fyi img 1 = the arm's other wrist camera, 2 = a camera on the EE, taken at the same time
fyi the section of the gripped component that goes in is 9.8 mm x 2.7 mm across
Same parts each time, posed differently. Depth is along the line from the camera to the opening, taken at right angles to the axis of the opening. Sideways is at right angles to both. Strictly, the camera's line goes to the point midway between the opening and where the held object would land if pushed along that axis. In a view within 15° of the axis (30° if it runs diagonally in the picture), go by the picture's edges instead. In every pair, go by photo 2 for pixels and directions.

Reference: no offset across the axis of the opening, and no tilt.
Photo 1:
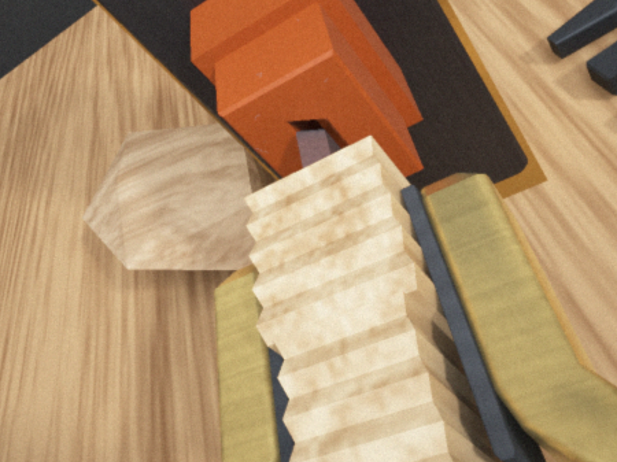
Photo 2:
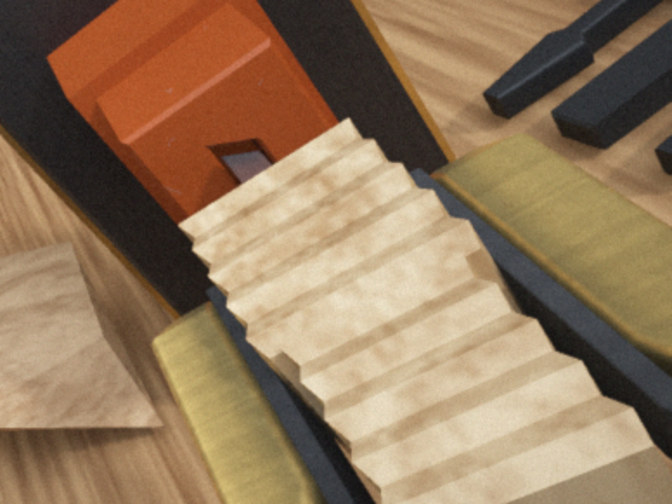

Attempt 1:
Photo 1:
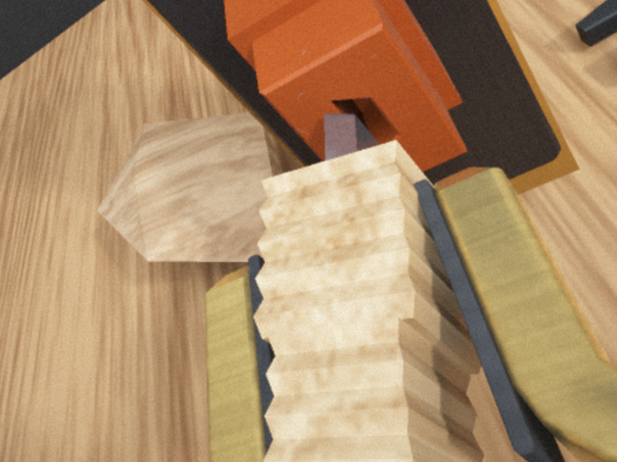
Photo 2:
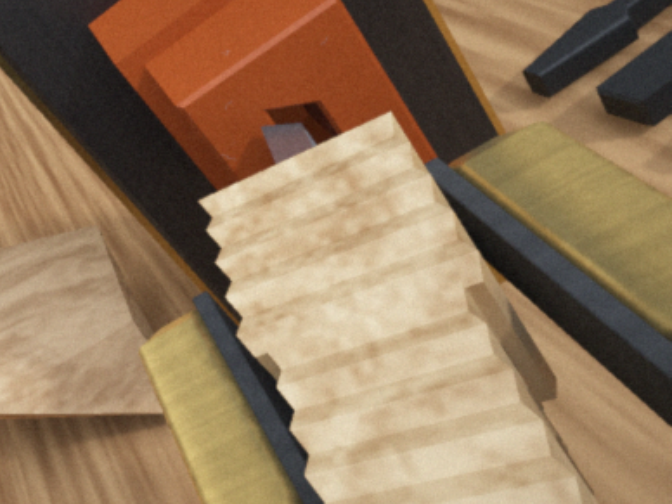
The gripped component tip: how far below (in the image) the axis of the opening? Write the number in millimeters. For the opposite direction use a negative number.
1.4
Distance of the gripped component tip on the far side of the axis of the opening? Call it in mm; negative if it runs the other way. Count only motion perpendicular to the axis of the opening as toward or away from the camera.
-0.8
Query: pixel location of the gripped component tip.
(300, 151)
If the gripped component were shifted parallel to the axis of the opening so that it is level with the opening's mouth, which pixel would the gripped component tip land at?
(297, 148)

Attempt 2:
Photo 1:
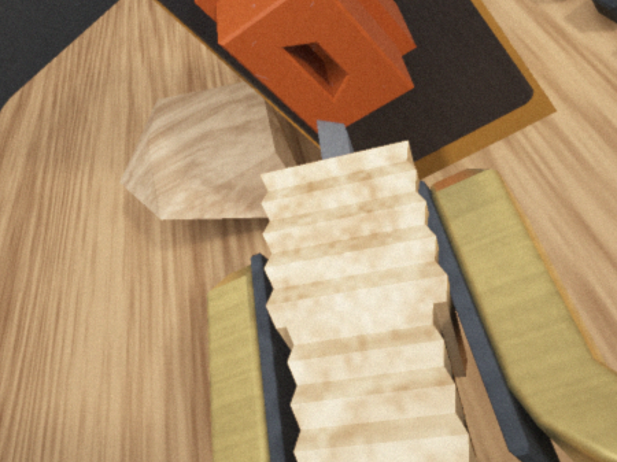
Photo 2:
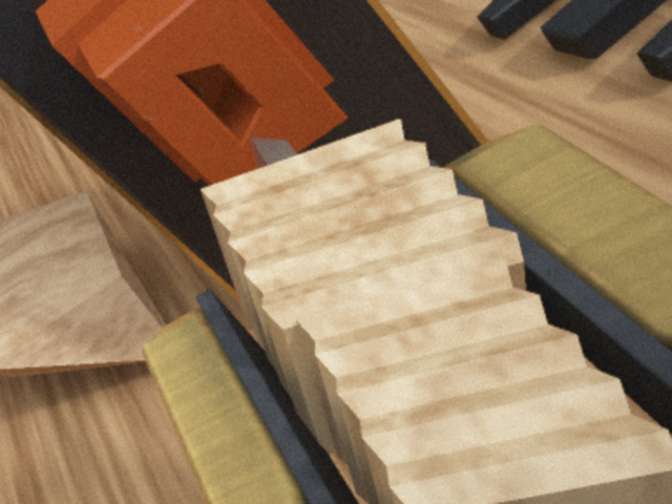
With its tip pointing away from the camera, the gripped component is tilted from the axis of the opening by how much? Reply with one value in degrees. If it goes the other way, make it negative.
0.1
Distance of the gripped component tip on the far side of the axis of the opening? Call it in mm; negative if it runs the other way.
1.4
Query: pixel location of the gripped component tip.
(276, 171)
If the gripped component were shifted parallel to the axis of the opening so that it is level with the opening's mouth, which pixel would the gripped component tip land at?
(227, 112)

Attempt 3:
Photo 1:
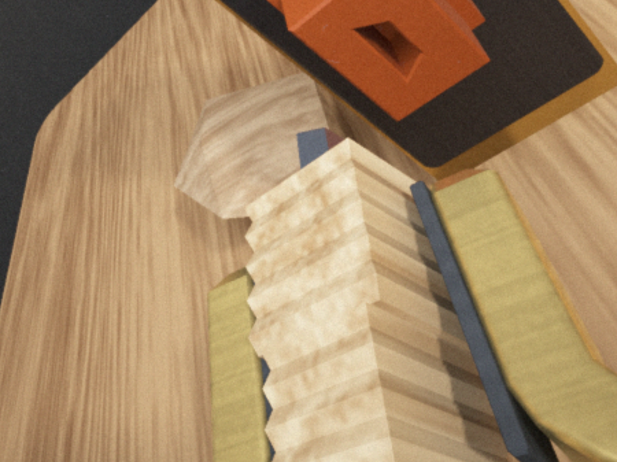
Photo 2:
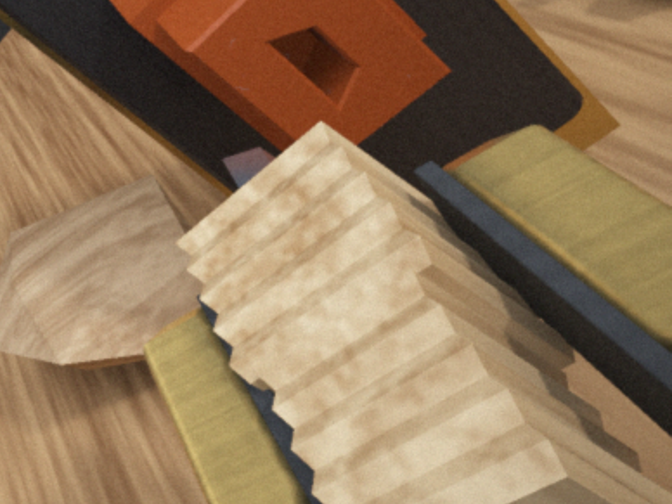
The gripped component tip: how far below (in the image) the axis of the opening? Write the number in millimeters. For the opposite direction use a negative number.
9.6
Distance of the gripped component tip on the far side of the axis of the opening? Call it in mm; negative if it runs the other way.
-2.8
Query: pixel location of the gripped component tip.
(271, 173)
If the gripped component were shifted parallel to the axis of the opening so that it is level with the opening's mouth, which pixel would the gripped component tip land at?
(221, 115)
